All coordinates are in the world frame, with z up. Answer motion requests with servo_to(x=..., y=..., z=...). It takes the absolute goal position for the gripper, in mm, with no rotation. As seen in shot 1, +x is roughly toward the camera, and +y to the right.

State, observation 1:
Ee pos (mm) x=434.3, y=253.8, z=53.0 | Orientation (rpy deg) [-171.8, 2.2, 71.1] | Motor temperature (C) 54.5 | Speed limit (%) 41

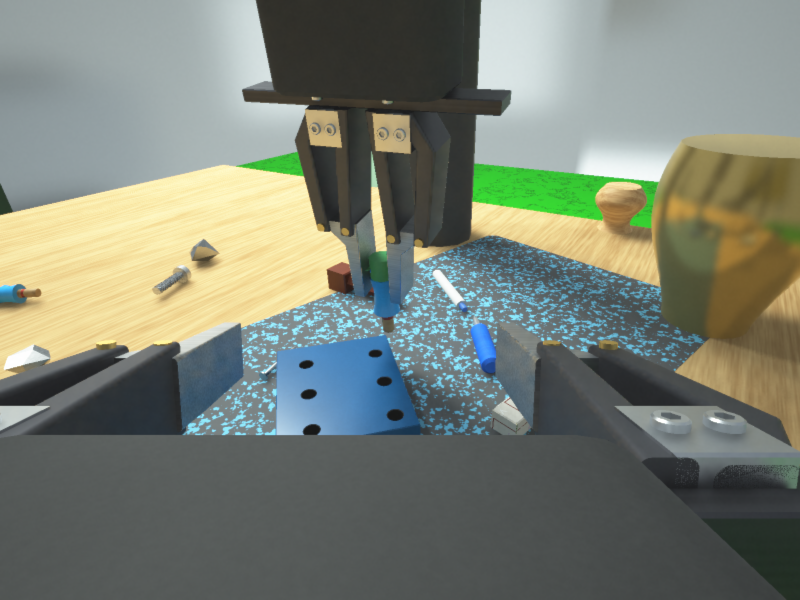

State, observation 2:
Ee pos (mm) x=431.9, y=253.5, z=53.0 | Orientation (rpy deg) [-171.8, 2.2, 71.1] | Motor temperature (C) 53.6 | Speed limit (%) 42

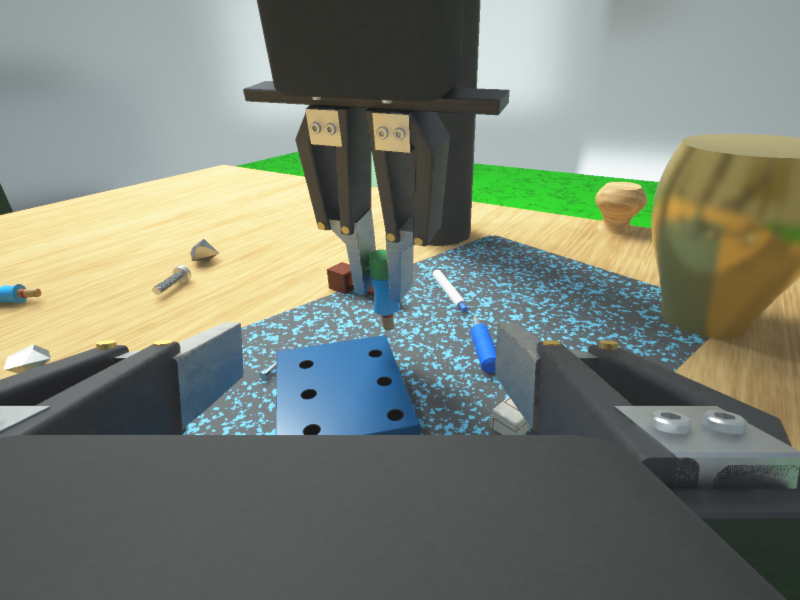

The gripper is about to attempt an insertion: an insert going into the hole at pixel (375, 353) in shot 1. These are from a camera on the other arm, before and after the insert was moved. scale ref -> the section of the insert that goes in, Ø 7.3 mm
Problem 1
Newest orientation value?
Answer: [-171.8, 2.2, 71.1]

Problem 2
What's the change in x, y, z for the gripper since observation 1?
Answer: x=-2.4, y=-0.3, z=0.0

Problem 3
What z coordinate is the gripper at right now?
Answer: 53.0 mm
